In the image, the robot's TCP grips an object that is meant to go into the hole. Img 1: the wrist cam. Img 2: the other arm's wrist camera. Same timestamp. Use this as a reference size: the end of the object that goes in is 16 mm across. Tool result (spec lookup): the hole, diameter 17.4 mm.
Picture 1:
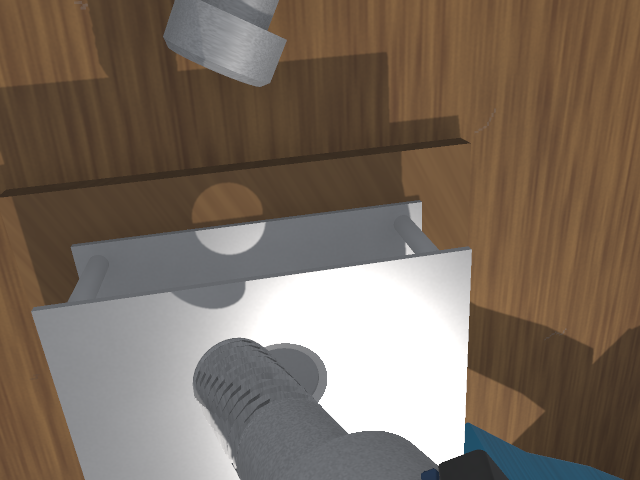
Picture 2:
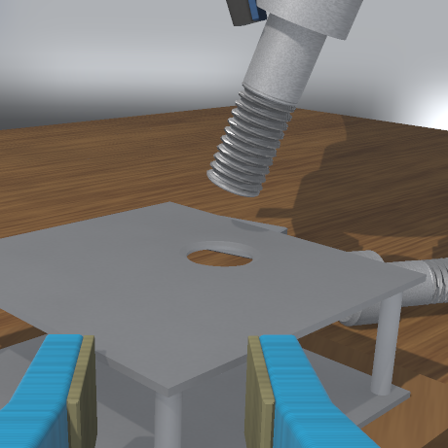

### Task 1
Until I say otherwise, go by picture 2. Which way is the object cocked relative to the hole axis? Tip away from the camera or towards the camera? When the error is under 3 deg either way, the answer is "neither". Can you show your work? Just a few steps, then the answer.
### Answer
If it were straight, the object would be seen about 77° from end-on
It's seen about 73° from end-on
Its rear end leans 77 - 73 = 4° towards the camera, so its tip points away from the camera
Final answer: Away

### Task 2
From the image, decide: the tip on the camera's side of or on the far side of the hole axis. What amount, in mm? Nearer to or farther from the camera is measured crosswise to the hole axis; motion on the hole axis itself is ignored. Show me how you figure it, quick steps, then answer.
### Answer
Picture 2: tip at (232, 184), hole at (219, 253)
Picture 1: tip at (232, 375), hole at (281, 383)
Let g be the gap along the axis, d the offset away from picture 2's camera, and s the offset to the right in picture 2
s ≈ 2.6 mm
In picture 2 it looks 18.8 mm out along the axis: 0.95 g + 0.31 d = 18.8
In picture 1 it looks -3.1 mm out along the axis: 0.61 g - 0.61 d - 0.51 s = -3.1
Solving: g = 14.2 mm, d = 17.1 mm
Final answer: Far side, 17.1 mm
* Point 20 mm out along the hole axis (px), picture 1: (292, 447)
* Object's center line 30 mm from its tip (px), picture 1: (294, 458)
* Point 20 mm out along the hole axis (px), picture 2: (223, 177)
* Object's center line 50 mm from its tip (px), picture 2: (306, 5)
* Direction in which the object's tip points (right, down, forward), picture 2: [-0.34, 0.85, 0.40]
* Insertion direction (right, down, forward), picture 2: [-0.02, 0.95, 0.33]
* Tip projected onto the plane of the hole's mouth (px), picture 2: (230, 234)
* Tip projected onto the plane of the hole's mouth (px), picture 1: (231, 335)

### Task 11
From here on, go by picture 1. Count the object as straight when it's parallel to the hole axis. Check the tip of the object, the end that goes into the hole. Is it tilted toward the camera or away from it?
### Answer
Away from it
